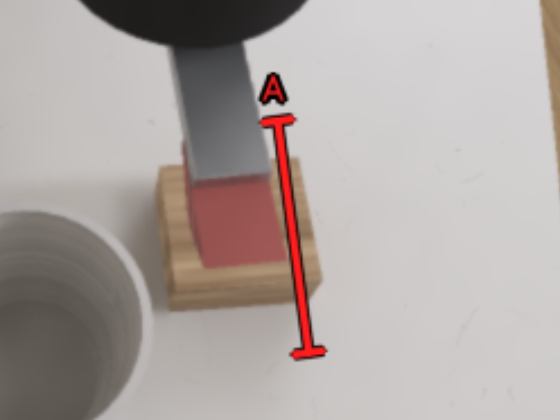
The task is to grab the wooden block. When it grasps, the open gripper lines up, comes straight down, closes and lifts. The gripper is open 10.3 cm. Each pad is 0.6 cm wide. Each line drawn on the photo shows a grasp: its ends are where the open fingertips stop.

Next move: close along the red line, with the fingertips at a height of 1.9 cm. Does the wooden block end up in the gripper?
Yes
